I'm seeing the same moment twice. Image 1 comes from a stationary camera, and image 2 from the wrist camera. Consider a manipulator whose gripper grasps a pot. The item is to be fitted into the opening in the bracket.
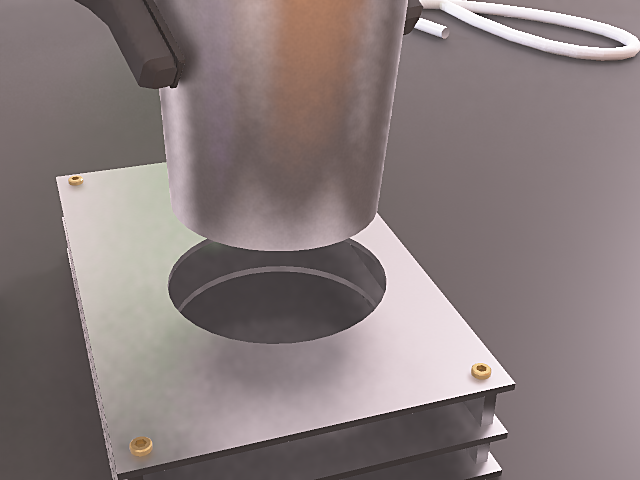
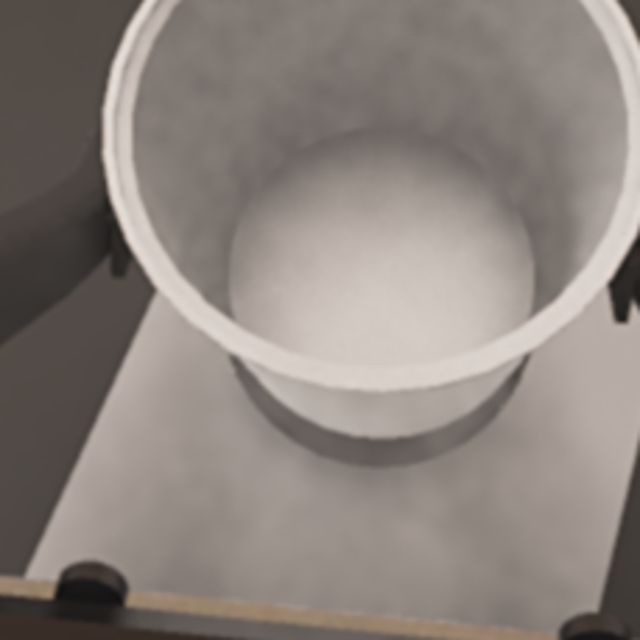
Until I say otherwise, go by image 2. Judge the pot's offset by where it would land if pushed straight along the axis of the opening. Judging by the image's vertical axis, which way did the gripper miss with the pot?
Down
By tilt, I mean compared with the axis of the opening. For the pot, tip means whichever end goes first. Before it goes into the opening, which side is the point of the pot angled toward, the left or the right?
It's angled toward the right.
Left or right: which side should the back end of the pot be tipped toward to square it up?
Right
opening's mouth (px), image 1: (277, 277)
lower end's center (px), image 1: (275, 199)
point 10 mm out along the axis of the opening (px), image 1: (277, 244)
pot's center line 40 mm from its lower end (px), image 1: (278, 39)
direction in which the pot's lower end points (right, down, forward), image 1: [-0.04, 0.87, 0.49]
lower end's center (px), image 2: (380, 270)
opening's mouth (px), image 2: (378, 298)
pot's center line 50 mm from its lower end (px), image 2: (378, 153)
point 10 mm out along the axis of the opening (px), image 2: (380, 284)
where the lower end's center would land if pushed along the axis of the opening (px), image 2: (376, 304)
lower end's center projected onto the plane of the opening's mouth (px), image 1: (276, 275)
